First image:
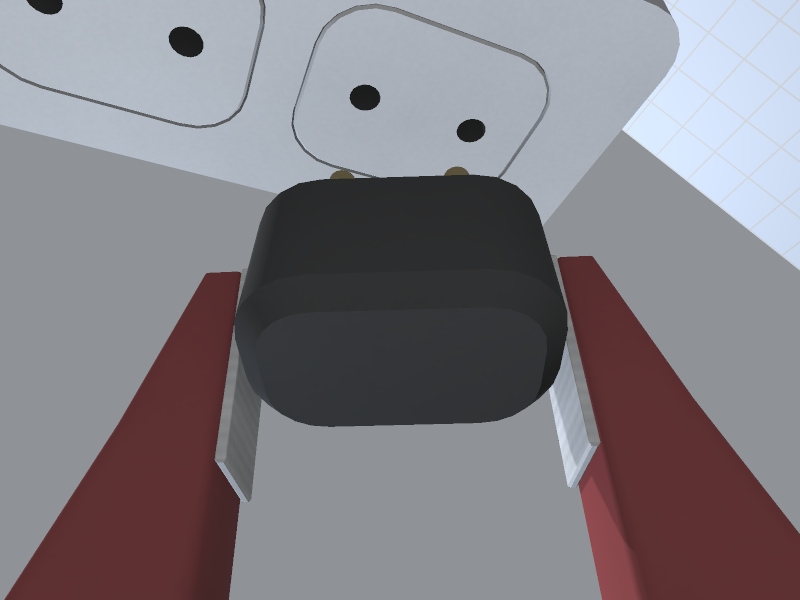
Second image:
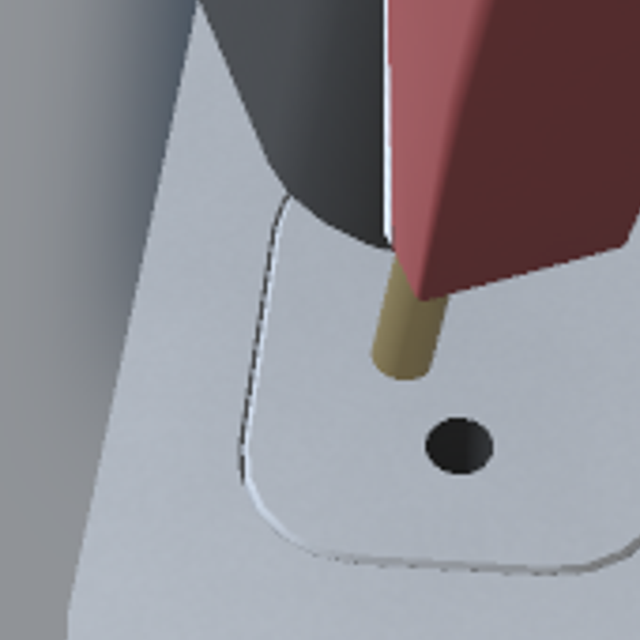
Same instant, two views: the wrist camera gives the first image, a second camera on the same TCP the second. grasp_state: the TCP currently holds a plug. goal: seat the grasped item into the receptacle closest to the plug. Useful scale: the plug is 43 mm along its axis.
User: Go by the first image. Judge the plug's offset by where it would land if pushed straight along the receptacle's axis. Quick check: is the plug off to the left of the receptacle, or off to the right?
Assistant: It's off to the left.
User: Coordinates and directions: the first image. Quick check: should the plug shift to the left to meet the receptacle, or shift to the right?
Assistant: It should shift to the right.
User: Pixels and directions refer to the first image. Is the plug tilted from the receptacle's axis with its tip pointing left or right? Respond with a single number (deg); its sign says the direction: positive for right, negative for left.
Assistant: 1
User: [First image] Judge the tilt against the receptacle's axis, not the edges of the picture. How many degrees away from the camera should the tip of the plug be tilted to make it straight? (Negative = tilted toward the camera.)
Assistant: -11°
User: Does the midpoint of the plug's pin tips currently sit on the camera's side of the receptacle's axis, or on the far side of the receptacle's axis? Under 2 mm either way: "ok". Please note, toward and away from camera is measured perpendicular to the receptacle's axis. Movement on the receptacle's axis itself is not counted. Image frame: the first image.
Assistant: Far side
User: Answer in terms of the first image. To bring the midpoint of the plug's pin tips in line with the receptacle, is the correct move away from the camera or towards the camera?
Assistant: Towards
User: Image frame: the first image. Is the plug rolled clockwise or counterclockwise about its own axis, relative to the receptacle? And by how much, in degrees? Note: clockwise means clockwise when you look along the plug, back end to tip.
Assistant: 23 deg counterclockwise
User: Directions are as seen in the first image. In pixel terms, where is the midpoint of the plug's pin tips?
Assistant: (399, 178)
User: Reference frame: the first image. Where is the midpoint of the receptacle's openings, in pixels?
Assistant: (419, 114)
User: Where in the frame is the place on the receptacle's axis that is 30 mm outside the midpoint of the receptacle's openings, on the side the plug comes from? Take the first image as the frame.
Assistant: (431, 253)
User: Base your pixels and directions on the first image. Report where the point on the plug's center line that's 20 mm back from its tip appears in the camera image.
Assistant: (400, 252)
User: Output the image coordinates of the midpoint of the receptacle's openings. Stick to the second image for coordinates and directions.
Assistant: (465, 340)
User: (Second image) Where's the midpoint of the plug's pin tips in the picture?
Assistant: (357, 265)
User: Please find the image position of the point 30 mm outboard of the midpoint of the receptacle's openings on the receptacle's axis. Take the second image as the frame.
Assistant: (474, 49)
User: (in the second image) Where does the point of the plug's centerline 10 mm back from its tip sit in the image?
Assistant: (380, 164)
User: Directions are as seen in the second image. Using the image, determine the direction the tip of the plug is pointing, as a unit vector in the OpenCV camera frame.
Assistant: [-0.18, 0.82, 0.54]
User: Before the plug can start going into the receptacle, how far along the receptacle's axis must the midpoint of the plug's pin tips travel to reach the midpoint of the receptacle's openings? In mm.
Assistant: 7.1 mm
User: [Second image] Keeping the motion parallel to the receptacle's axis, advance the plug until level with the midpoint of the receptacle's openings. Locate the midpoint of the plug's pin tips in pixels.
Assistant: (358, 328)
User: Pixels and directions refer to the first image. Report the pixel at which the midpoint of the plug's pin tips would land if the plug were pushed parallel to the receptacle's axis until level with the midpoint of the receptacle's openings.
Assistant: (398, 150)
